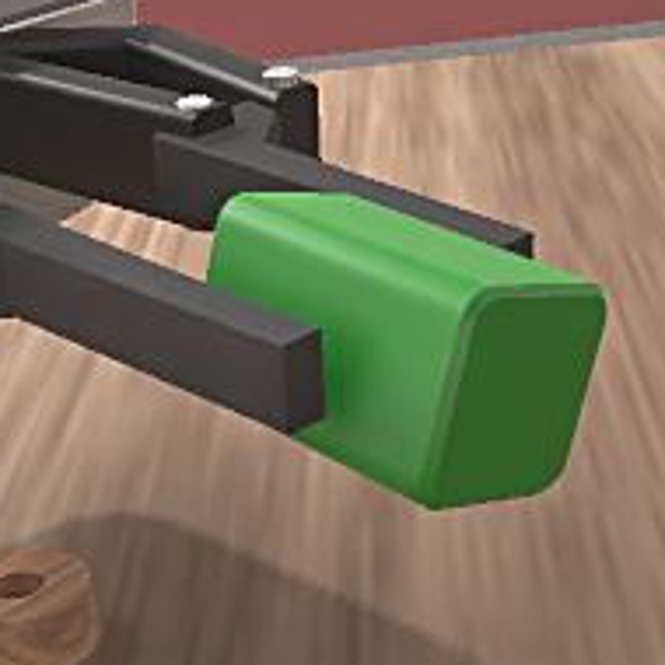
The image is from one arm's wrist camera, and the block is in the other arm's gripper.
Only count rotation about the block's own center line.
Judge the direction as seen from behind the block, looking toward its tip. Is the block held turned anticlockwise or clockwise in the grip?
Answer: anticlockwise
